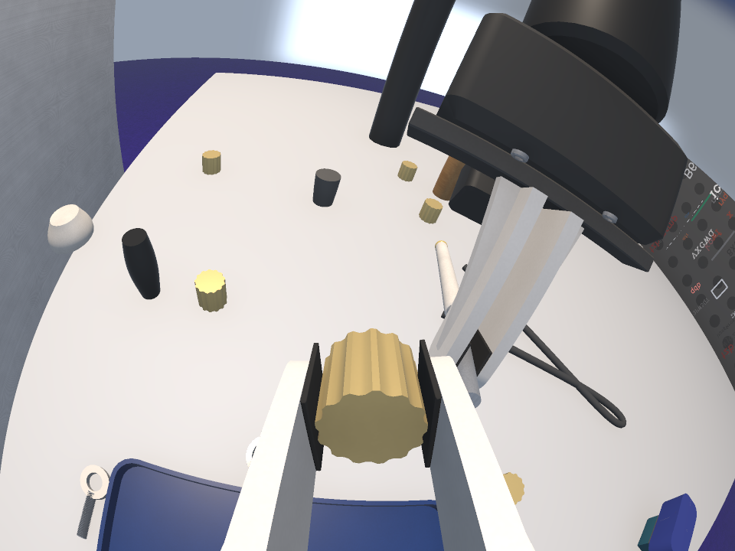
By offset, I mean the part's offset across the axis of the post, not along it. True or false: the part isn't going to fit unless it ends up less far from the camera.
False
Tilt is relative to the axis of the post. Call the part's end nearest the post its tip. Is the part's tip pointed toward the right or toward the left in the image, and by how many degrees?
Toward the left, 10°
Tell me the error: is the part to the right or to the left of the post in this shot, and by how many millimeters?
To the left, 24.8 millimeters
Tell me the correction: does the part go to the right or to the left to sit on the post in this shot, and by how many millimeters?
To the right, 24.8 millimeters
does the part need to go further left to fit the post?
no
